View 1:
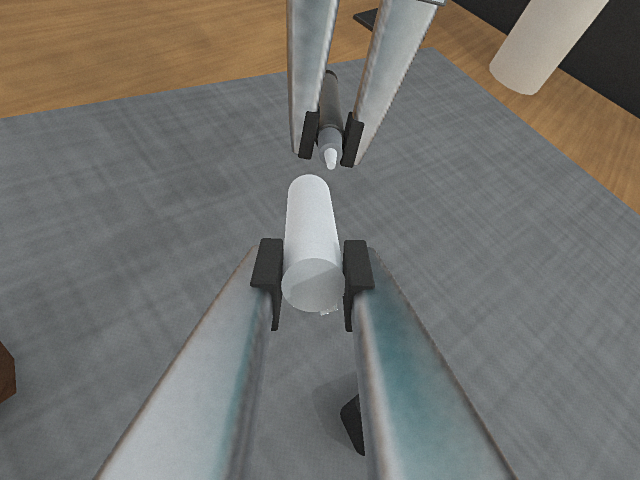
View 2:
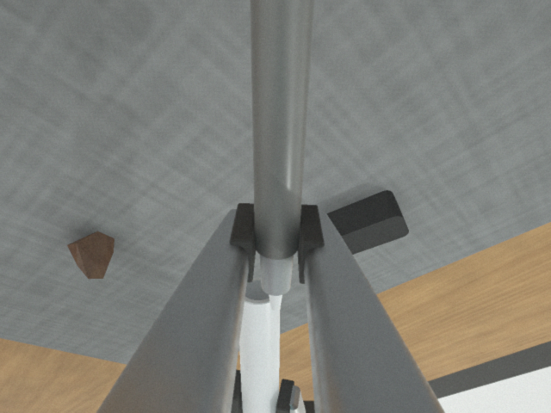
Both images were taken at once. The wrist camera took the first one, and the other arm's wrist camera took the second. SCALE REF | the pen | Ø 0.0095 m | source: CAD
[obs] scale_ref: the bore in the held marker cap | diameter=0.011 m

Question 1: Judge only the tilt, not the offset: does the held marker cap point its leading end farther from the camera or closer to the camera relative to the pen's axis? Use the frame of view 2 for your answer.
Farther
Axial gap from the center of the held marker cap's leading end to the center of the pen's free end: 3.6 mm
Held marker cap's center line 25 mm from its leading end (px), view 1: [310, 224]
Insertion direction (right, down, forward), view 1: [0.00, -0.58, 0.81]
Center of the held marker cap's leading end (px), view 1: [308, 194]
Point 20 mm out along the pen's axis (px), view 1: [332, 194]
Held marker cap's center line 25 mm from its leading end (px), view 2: [259, 345]
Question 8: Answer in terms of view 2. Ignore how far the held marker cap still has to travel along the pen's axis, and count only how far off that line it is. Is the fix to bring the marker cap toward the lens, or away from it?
Toward the lens, 10.7 mm.
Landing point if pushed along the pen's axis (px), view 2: [258, 282]
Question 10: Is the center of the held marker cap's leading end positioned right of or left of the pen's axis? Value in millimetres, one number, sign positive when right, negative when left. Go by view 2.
-5.4
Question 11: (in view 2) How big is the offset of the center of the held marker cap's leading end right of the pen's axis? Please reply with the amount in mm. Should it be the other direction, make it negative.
-5.4
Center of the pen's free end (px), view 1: [331, 165]
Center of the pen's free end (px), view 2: [275, 307]
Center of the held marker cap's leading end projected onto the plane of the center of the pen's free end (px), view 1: [309, 189]
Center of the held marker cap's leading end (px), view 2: [258, 289]
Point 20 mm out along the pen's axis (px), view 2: [274, 348]
